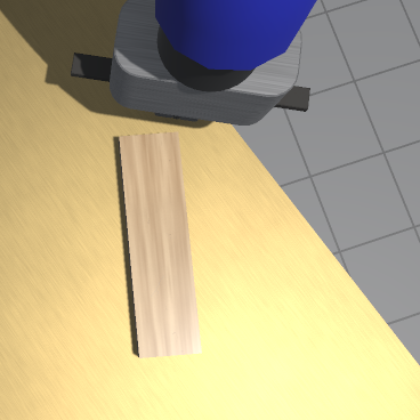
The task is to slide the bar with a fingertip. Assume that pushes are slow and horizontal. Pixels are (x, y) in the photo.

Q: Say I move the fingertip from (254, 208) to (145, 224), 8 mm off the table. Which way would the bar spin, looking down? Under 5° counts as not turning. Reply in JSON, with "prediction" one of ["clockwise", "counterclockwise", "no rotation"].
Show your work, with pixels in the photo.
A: In the photo, it goes mostly left.
The center of mass is at (158, 242).
The push's line passes above the center of mass.
Pushing left, above the center of mass, turns it counterclockwise.
Answer: {"prediction": "counterclockwise"}
